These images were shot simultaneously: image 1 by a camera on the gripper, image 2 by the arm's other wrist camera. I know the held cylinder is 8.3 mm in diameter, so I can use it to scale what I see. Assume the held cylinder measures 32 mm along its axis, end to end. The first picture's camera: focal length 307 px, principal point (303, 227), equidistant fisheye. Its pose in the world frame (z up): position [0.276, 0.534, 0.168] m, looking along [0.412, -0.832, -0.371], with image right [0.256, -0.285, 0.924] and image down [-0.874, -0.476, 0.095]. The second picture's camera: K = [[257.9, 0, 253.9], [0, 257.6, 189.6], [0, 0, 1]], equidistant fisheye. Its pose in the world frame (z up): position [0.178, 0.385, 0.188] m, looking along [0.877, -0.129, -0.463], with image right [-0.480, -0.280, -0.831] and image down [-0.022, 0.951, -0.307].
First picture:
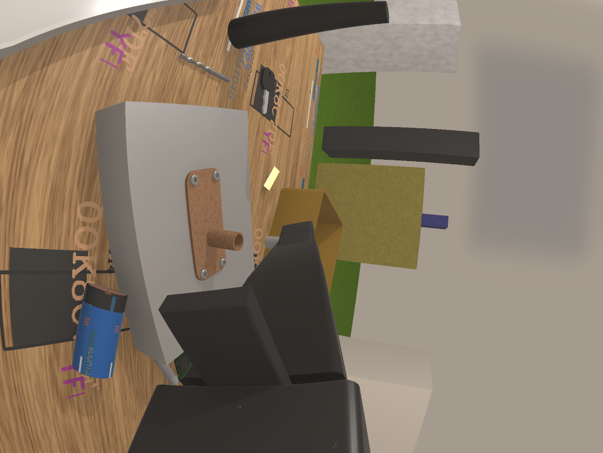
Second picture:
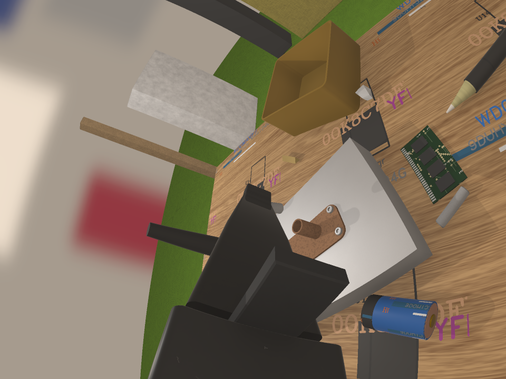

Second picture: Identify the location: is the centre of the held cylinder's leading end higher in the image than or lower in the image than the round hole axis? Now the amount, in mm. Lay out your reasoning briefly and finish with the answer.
Tip at (280, 208), round hole at (297, 226)
Gap along the axis ≈ 15.4 mm
Pushed straight in, it lands at (295, 213)
Its miss has a component of 11.4 px up in the image
Scale that way ≈ 1.23 px/mm
Offset = 11.4 / 1.23 = 9.3 mm
=> 9.3 mm higher

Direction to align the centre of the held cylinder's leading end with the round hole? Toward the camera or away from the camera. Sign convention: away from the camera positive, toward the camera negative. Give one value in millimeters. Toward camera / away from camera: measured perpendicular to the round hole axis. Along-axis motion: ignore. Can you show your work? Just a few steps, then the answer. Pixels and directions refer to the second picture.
The second picture: tip at (280, 208), round hole at (297, 226)
The first picture: tip at (267, 242), round hole at (238, 241)
Let g be the gap along the axis, d the offset away from the second picture's camera, and s the offset downward in the second picture
s ≈ -9.3 mm
In the second picture it looks 16.3 mm out along the axis: 0.78 g + 0.63 d + 0.02 s = 16.3
In the first picture it looks -2.3 mm across the axis (down is positive): -0.9 d - 0.44 s = -2.3
Solving: g = 15.4 mm, d = 7.1 mm
=> -7.1

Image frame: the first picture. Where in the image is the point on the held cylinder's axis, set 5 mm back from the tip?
(273, 242)

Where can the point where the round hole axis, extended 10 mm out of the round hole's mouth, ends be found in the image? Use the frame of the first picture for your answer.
(251, 243)

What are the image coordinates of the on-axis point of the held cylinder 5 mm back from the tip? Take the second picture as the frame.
(275, 207)

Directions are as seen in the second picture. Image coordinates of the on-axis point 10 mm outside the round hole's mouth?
(287, 223)

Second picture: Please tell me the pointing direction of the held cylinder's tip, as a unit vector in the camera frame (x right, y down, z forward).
[0.85, 0.13, 0.52]

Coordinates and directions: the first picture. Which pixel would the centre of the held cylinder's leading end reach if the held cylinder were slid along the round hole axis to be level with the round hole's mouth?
(248, 239)
